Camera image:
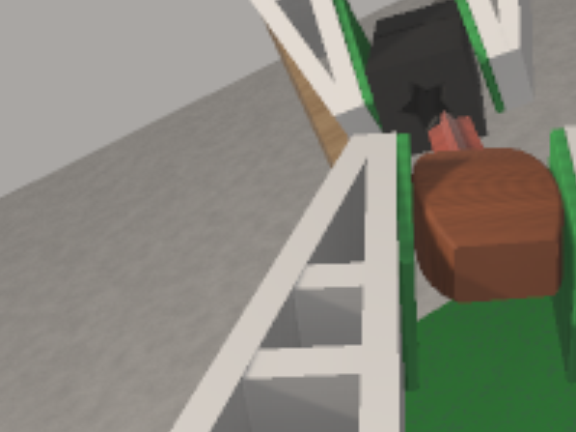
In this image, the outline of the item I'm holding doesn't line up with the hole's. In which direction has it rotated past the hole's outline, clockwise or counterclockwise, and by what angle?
Clockwise, 15°.

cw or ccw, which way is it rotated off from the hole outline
cw

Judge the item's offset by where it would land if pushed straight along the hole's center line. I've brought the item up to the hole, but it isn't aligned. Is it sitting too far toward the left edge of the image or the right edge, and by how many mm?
The right edge, 3 mm

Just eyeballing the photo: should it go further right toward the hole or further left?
It should go further left.

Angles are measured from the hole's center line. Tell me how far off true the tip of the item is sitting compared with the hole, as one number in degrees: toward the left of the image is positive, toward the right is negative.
7°

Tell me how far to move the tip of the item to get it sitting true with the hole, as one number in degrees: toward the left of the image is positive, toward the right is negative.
-7°

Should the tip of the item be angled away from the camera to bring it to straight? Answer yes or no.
no

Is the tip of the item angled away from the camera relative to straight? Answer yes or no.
yes
